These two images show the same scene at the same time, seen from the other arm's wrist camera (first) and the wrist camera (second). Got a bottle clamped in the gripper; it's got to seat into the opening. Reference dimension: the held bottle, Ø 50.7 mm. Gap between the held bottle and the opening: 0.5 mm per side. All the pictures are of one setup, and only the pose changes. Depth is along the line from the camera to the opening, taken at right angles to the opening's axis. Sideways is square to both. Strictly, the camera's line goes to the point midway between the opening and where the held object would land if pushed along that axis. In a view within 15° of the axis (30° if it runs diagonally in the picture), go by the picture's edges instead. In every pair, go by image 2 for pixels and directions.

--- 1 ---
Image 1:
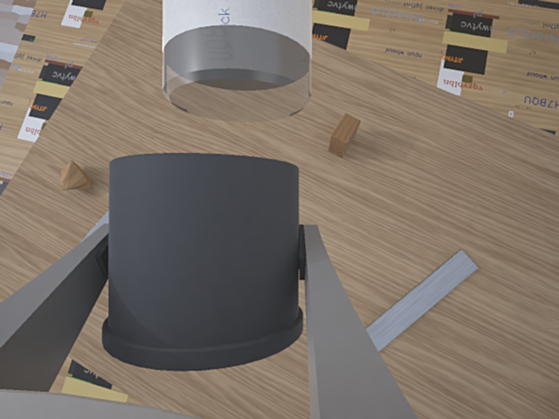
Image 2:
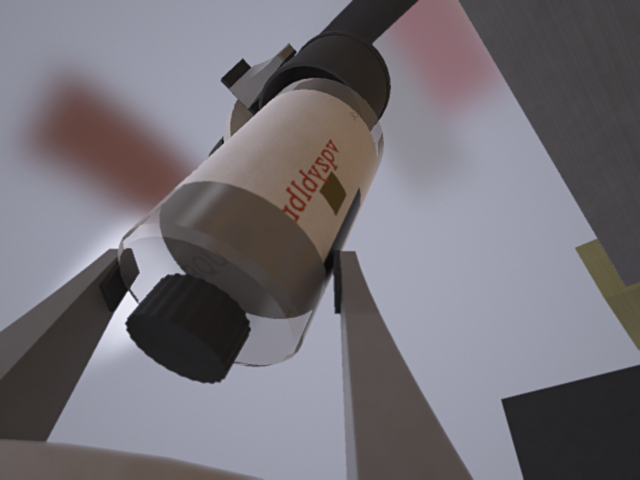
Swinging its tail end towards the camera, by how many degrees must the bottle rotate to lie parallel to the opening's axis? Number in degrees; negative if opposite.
0
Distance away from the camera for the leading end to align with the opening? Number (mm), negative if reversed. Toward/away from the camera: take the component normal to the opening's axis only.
+13.2
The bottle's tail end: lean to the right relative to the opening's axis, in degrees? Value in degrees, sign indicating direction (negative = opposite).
0
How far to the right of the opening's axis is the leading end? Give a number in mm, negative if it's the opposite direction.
+9.2

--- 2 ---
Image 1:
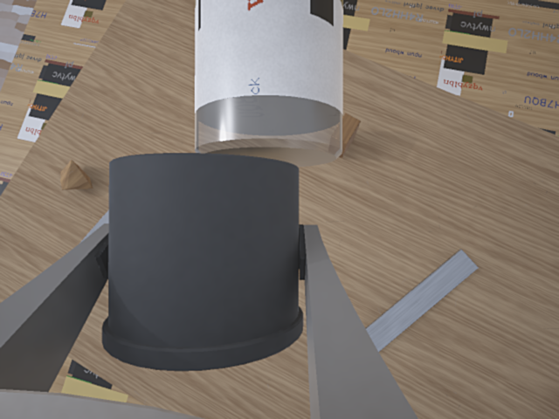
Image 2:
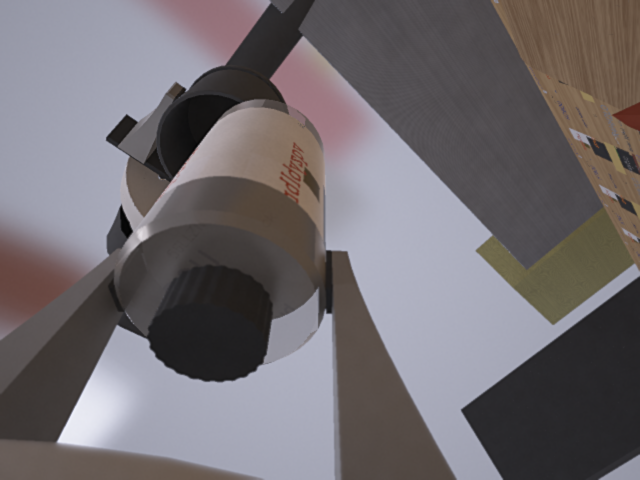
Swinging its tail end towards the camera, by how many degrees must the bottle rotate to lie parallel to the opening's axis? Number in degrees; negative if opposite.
0
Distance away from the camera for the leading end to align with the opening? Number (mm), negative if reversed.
+11.5
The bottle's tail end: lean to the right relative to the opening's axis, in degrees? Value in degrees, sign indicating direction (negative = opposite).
0
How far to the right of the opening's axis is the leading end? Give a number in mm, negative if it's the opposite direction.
+20.0

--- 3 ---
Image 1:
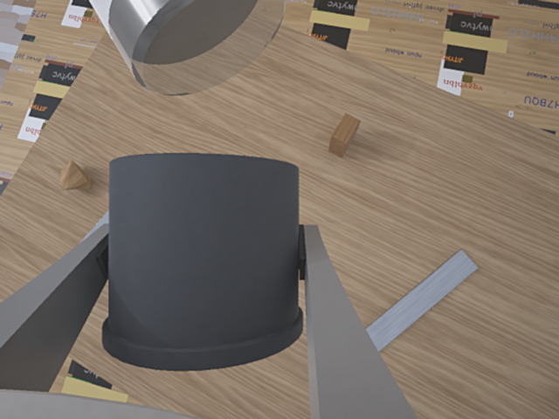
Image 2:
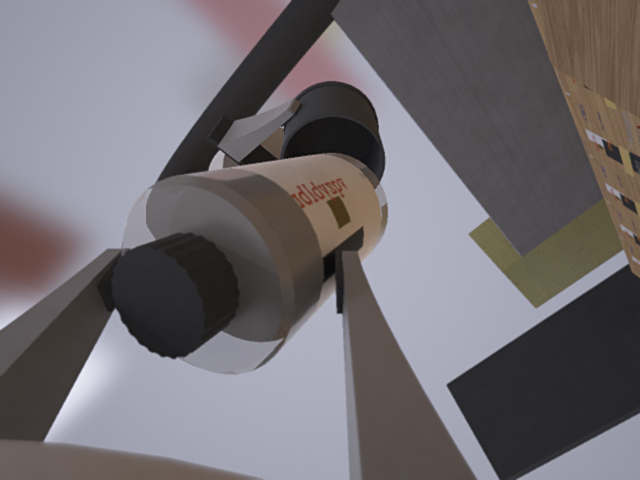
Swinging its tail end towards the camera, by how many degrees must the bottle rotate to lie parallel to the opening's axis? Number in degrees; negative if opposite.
-23
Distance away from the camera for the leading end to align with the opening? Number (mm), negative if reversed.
-3.8
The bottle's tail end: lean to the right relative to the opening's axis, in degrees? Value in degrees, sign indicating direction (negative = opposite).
-21

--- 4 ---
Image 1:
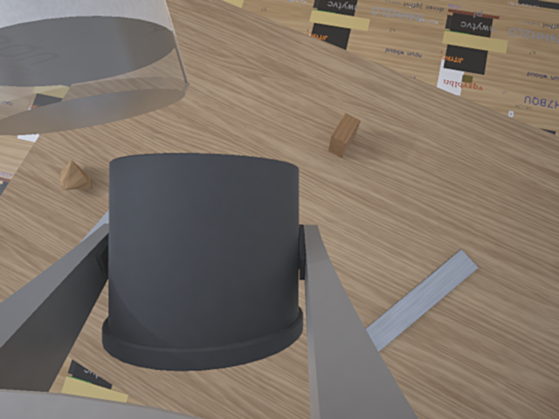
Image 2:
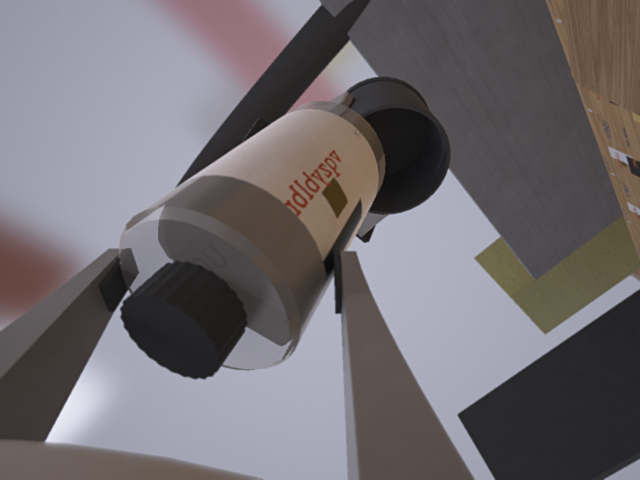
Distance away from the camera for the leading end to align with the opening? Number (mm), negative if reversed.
+13.8
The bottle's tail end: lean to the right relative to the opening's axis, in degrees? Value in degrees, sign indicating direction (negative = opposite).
-19
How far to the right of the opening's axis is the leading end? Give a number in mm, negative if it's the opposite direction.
-27.0
